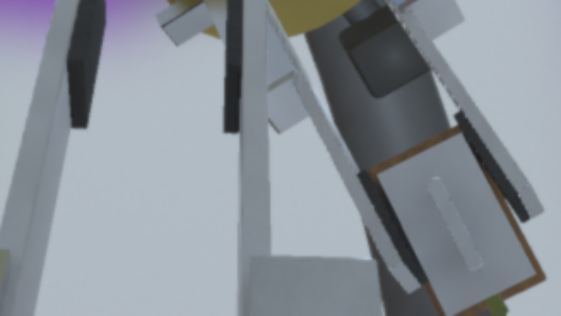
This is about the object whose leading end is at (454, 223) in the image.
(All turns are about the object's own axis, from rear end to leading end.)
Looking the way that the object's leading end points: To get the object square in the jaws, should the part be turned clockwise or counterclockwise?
Clockwise
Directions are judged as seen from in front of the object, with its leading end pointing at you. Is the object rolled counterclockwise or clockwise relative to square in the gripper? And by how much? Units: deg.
5° clockwise
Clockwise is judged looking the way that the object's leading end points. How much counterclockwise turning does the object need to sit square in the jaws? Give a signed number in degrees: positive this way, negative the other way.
-5
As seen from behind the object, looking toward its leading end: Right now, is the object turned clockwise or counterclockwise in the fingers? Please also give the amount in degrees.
5° counterclockwise
